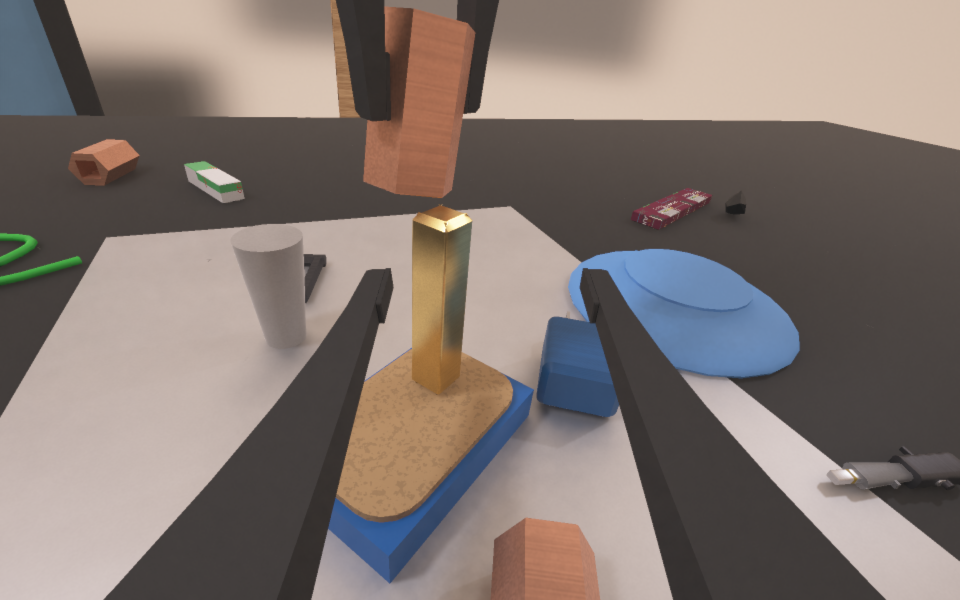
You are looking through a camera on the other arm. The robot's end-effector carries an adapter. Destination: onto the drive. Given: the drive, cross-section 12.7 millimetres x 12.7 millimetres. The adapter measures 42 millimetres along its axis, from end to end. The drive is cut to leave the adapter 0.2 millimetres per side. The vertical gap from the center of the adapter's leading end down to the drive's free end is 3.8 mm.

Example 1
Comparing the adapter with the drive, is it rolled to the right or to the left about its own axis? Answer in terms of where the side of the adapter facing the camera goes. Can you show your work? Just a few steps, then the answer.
Across its bottom, its midline runs from (366, 182) to (449, 190)
Matched to the drive, that would run from (378, 188) to (435, 184)
So it's rolled about 34° to the left
So: left
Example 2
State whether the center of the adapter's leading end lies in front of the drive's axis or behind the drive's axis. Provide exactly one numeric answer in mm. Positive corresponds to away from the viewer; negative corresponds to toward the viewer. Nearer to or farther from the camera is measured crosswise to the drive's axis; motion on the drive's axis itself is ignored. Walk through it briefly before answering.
Bottom at (409, 186), drive at (443, 213)
Gap along the axis ≈ 3.8 mm
Pushed straight on, it lands at (409, 199)
Its miss has a component of 12.5 px away from the viewer
Scale that way ≈ 1.25 px/mm
Offset = 12.5 / 1.25 = 10.0 mm
So: 10.0
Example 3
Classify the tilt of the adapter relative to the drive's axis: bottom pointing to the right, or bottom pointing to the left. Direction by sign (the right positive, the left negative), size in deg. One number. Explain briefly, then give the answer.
Bottom at (409, 186)
30 mm back along its center line: (421, 73)
If it were straight, that would be at (409, 72)
The difference has a component of 12.3 px to the right
At about 3.88 px/mm, that's 12.3 / 3.88 = 3.2 mm
Its tail end leans asin(3.2 / 30) = 6° that way, so its bottom points to the left
So: -6
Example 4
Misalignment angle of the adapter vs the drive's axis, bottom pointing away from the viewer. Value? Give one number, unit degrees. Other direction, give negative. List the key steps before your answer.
If it were straight, the adapter would be seen about 72° from end-on
It's seen about 79° from end-on
Its tail end leans 79 - 72 = 7° away from the viewer, so its bottom points toward the viewer
So: -7
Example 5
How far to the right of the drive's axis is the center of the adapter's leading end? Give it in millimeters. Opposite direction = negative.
-9.8
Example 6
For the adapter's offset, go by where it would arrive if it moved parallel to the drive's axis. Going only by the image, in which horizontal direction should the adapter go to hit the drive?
Rightward
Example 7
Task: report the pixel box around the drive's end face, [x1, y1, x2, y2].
[416, 203, 468, 223]
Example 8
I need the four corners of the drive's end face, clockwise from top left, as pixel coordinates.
(416, 212), (440, 203), (468, 213), (446, 223)
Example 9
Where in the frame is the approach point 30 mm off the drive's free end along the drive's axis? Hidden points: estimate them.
(448, 97)
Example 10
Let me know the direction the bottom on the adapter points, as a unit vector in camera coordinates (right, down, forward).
[-0.18, 0.90, 0.41]
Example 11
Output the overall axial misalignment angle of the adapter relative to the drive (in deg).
10
